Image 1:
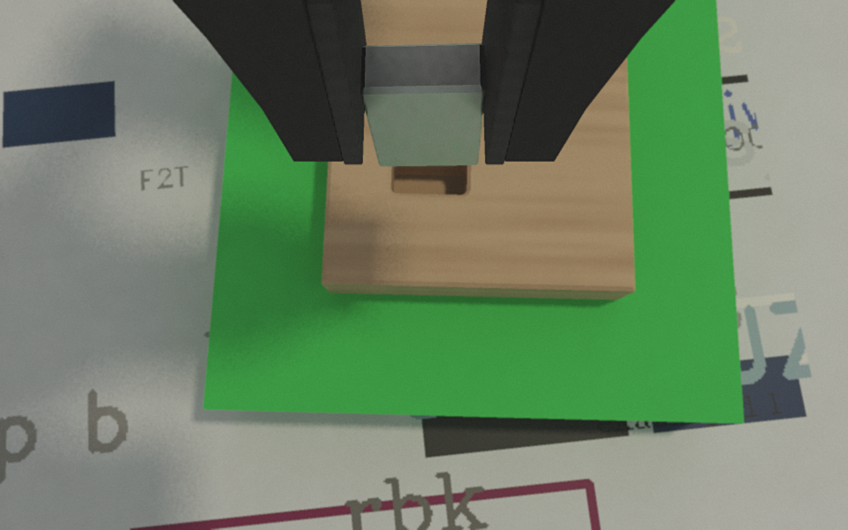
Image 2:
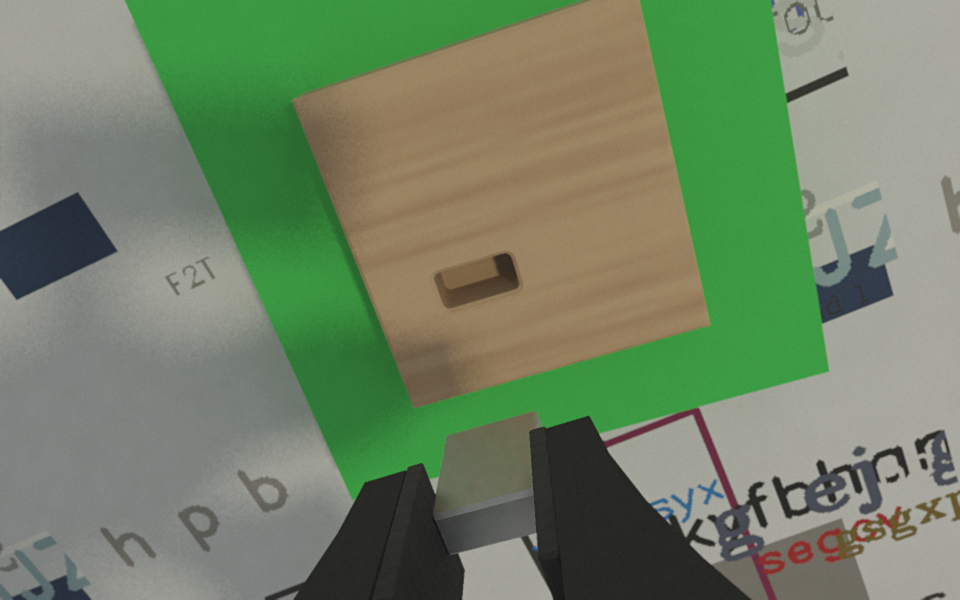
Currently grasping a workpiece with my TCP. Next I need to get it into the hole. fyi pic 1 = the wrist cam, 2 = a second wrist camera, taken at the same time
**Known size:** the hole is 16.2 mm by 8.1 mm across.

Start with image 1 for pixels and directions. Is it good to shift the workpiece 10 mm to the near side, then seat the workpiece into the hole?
Not yet. That move goes the wrong way. Swing the workpiece's back end 2 degrees right and 4 degrees to the near side, pivoting on its leading end. Shift the workpiece 10 mm to the far side. Then push it straight in.
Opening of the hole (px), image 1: [429, 174]
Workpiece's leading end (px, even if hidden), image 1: [428, 147]
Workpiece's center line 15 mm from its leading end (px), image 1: [424, 95]
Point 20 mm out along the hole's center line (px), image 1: [429, 139]
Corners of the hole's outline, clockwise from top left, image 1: [391, 155], [467, 157], [467, 194], [390, 192]
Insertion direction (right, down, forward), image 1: [0.00, 0.19, 0.98]
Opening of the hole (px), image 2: [476, 282]
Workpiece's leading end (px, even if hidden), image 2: [497, 439]
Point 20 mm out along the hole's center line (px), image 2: [477, 322]
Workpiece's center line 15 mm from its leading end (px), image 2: [494, 494]
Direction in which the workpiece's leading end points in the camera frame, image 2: [0.05, -0.32, 0.95]
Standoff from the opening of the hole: 42 mm
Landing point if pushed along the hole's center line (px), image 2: [491, 326]
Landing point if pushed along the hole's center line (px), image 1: [427, 221]
